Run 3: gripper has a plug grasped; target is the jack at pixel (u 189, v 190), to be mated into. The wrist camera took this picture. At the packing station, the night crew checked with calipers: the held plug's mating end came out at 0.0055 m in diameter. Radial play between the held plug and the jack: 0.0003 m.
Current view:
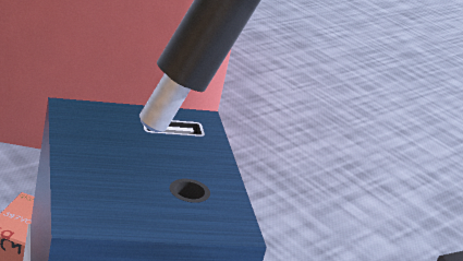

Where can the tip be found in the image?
(150, 126)

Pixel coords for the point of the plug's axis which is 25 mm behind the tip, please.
(221, 9)

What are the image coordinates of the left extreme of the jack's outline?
(175, 187)

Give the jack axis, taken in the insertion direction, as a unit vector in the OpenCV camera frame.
[-0.20, 0.91, 0.37]

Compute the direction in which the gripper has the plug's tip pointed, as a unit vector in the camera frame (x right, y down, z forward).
[-0.52, 0.84, 0.18]

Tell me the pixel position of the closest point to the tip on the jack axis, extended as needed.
(207, 109)

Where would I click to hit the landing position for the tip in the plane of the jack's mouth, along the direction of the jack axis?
(134, 211)

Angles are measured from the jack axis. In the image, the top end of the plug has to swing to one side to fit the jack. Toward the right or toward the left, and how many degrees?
Toward the left, 19.5°

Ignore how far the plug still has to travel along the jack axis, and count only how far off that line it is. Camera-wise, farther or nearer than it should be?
Nearer

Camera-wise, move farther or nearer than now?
Farther

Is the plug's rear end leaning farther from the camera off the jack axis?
yes

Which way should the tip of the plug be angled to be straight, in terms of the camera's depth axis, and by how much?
Away from the camera, 9.4°
